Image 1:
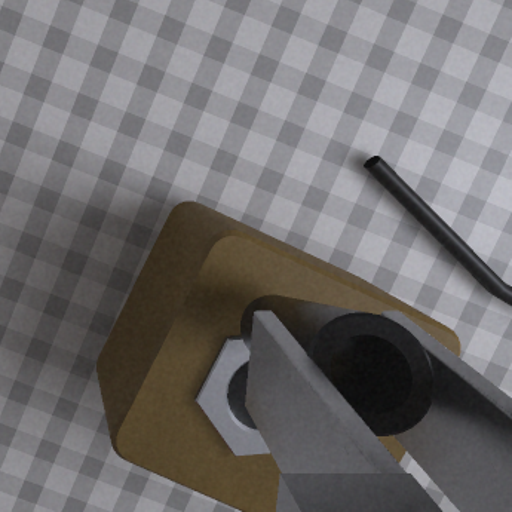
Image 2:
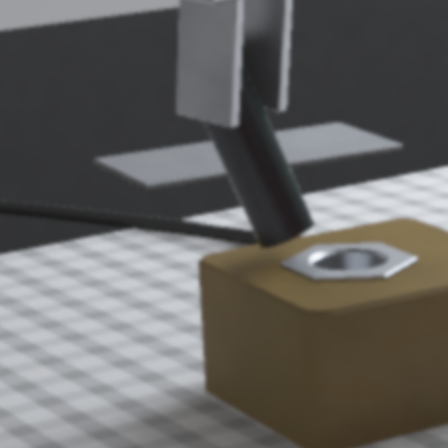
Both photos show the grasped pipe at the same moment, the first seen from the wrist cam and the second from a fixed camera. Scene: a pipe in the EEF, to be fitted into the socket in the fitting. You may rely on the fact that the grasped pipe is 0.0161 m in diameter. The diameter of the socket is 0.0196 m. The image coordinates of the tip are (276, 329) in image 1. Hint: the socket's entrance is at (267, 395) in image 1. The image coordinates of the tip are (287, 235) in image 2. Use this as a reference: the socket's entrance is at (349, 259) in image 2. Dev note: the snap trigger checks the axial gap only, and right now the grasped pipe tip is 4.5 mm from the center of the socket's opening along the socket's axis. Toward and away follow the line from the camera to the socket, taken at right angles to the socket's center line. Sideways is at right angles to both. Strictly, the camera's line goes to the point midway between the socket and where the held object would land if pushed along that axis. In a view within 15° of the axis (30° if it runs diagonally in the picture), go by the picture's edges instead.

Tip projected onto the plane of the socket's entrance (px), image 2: (288, 251)
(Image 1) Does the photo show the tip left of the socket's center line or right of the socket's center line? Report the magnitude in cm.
Right, 1.2 cm
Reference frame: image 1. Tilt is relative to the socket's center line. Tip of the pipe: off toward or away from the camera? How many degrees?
Away, 21°
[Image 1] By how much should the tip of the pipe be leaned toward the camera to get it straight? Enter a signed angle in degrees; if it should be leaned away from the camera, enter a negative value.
21°
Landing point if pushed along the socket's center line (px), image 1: (267, 321)
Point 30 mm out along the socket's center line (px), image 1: (334, 484)
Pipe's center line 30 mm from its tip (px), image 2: (242, 134)
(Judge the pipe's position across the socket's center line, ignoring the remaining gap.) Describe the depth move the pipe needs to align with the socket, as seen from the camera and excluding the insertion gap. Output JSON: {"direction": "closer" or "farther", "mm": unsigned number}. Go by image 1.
{"direction": "farther", "mm": 15}
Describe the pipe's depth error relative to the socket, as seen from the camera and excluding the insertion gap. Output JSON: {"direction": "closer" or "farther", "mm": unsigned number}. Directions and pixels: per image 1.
{"direction": "closer", "mm": 15}
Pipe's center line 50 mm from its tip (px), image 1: (359, 368)
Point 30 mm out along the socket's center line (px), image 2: (345, 148)
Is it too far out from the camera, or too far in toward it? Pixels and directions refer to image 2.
Too far out from the camera, 10 mm.
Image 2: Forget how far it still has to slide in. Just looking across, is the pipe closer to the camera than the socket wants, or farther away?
farther away
